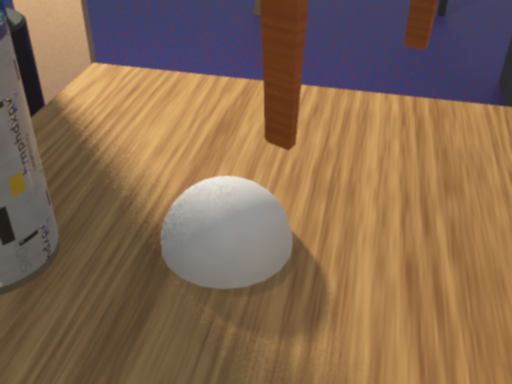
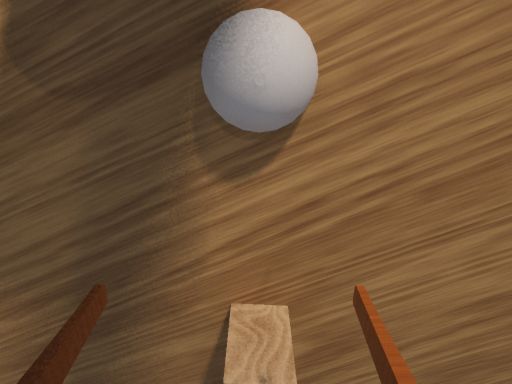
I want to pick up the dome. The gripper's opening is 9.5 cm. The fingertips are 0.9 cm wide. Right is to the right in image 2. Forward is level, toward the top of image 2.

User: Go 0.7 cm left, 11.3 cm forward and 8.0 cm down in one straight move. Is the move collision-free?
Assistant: Yes.
